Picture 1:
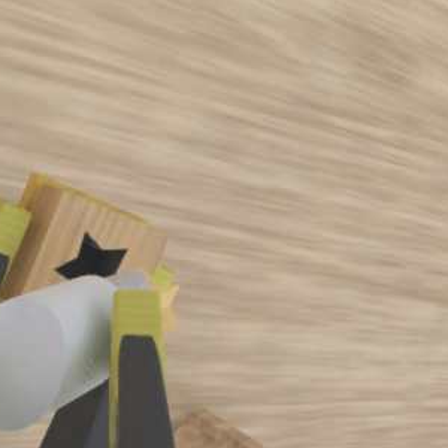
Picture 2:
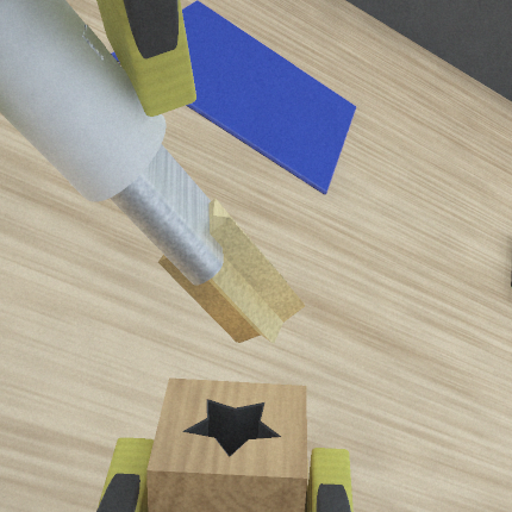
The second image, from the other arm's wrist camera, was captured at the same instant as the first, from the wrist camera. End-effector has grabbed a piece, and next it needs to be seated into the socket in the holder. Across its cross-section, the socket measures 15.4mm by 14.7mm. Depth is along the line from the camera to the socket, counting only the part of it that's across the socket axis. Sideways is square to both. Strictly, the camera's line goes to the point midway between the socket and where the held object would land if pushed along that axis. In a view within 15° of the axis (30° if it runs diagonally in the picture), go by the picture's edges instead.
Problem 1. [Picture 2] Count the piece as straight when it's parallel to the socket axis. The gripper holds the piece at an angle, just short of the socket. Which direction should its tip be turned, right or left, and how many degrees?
Left, 37 degrees
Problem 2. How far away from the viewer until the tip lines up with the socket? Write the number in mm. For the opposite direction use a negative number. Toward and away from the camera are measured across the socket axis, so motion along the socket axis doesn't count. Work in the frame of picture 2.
1
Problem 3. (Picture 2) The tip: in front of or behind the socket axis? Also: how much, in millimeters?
in front, 1 mm
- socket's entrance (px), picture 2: (233, 424)
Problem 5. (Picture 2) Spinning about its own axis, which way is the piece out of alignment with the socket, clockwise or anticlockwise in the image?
It's out anticlockwise.
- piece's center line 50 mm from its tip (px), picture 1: (43, 351)
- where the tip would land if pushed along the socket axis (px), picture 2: (264, 427)
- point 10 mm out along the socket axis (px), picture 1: (109, 280)
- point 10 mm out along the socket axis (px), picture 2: (234, 375)
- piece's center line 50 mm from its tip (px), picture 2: (38, 61)
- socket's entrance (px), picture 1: (93, 271)
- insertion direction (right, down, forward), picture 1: [-0.32, -0.04, 0.95]
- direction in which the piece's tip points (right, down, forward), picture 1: [0.34, 0.01, 0.94]
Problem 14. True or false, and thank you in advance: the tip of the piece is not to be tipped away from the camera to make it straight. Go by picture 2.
True
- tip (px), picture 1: (152, 302)
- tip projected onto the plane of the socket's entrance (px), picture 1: (115, 282)
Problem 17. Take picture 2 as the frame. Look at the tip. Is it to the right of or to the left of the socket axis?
right
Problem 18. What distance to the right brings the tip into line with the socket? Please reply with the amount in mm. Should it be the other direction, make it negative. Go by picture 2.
-5
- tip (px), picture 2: (271, 317)
